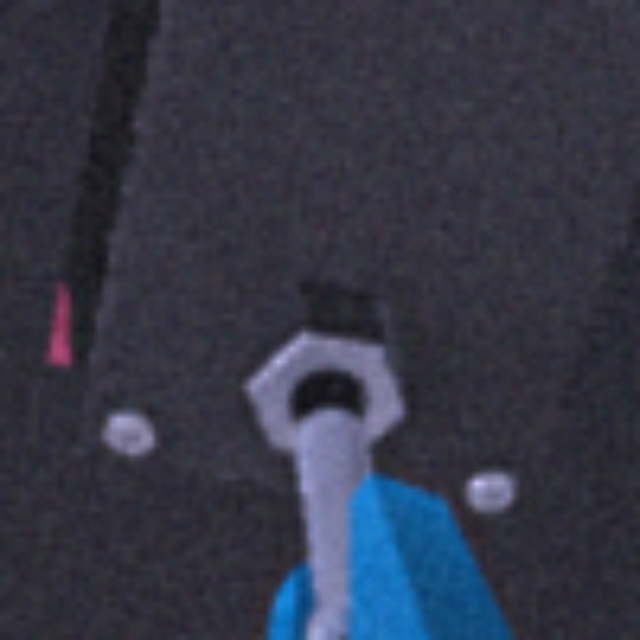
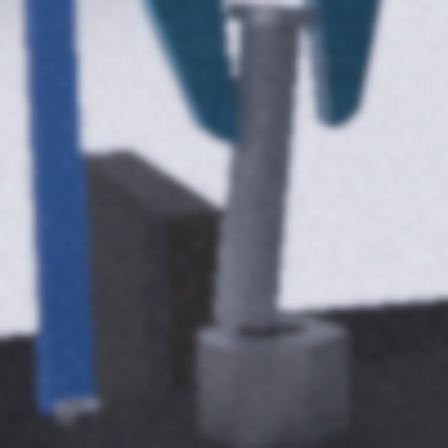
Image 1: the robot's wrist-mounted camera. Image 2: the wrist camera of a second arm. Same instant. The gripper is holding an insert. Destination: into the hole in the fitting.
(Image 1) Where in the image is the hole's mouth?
(328, 401)

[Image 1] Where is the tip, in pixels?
(330, 440)

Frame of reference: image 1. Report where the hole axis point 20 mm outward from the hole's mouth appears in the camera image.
(337, 535)

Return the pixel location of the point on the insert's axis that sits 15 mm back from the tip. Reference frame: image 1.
(345, 525)

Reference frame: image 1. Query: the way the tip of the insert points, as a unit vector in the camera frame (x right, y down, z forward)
[-0.08, -0.20, 0.98]

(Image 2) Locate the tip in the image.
(246, 320)

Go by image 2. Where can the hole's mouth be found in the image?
(271, 329)

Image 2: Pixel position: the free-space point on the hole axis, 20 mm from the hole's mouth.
(265, 140)

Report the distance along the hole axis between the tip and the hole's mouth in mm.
1.6 mm

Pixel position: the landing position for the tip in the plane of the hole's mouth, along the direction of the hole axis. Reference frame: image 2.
(247, 335)

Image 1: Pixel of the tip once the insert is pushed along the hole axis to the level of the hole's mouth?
(330, 430)

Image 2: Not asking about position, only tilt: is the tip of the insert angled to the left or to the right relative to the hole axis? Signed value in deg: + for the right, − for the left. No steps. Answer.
-7

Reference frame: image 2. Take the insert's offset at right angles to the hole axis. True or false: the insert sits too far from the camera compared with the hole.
False

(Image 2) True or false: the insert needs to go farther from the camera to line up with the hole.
True
